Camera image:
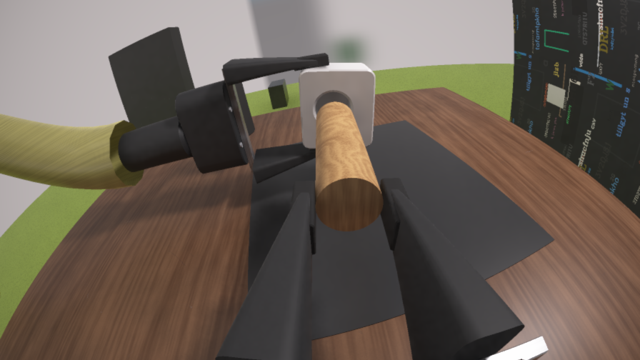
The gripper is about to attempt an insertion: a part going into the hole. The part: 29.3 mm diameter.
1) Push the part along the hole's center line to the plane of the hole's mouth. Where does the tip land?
[333, 113]
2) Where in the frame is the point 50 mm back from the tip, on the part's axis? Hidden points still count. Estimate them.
[339, 147]
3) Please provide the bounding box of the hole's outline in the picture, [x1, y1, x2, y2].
[315, 92, 350, 126]
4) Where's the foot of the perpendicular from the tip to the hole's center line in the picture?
[334, 116]
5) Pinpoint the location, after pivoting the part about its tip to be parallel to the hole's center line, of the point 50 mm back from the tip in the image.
[340, 148]
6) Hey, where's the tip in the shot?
[334, 119]
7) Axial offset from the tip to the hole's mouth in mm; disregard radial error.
Unclear from this far: roughly 0 to 21 mm. A closer look would settle it.
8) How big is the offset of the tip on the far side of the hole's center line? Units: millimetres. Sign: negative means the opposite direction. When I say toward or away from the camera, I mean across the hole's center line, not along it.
3.1
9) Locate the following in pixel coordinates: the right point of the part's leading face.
[353, 116]
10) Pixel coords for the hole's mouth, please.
[333, 109]
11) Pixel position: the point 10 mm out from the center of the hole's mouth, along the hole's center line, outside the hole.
[334, 113]
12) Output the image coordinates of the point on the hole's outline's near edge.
[330, 92]
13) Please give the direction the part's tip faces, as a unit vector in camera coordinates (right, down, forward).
[-0.01, -0.54, 0.84]
